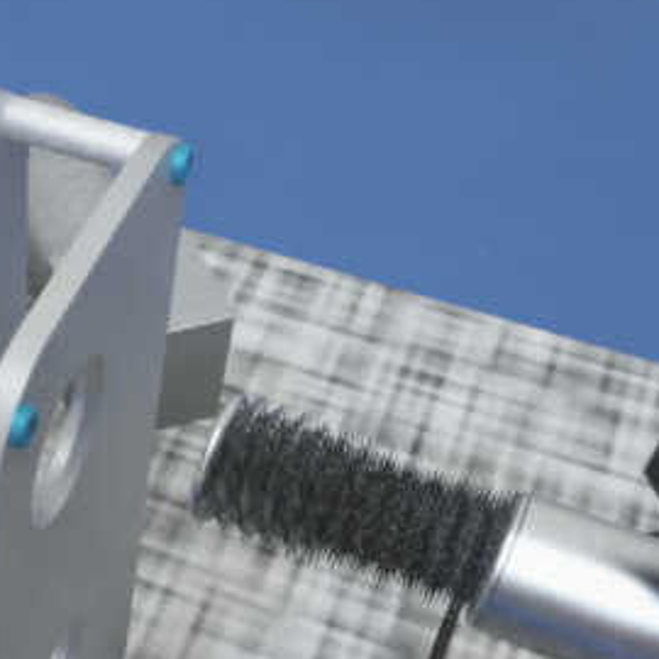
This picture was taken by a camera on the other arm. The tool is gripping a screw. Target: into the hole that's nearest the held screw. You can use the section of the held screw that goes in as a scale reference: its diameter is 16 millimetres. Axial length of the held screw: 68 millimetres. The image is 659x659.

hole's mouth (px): (69,441)
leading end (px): (213,454)
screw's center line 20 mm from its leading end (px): (385,518)
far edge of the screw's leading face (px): (222,458)
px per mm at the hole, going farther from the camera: 2.1
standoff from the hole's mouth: 15 mm
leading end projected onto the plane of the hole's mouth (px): (86,411)
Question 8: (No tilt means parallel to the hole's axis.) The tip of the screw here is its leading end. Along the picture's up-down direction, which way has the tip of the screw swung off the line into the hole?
Upward
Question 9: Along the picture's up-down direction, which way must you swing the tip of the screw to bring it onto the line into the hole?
Downward
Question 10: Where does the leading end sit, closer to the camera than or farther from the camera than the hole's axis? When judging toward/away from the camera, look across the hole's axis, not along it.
farther
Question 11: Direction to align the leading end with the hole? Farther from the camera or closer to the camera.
closer
